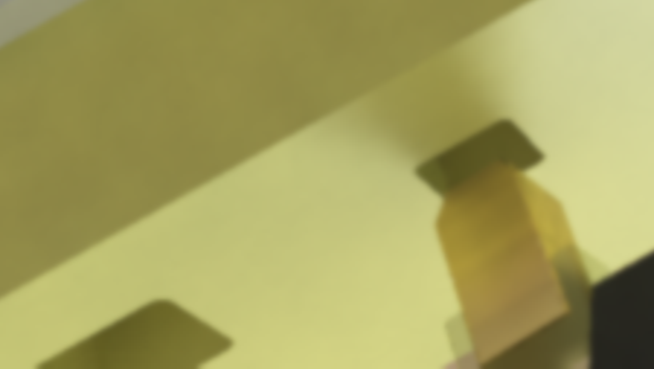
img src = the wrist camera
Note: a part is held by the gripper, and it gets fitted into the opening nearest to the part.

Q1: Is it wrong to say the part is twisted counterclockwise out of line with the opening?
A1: No

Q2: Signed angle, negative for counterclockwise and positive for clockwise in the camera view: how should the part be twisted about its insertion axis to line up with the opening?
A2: 5°
